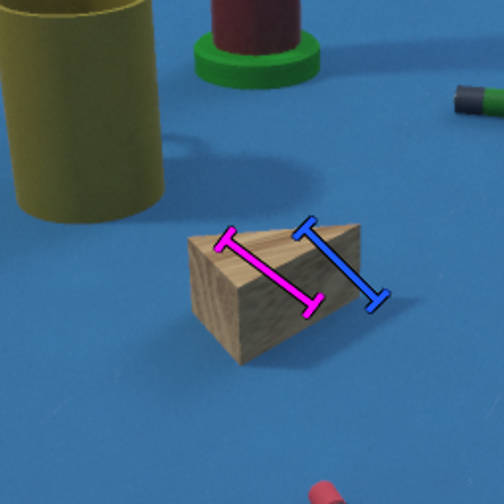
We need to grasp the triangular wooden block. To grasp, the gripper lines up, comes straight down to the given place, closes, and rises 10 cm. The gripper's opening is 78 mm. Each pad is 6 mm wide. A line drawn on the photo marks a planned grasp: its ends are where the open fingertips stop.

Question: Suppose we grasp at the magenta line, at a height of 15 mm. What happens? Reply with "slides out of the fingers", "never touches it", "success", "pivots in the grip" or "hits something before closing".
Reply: success
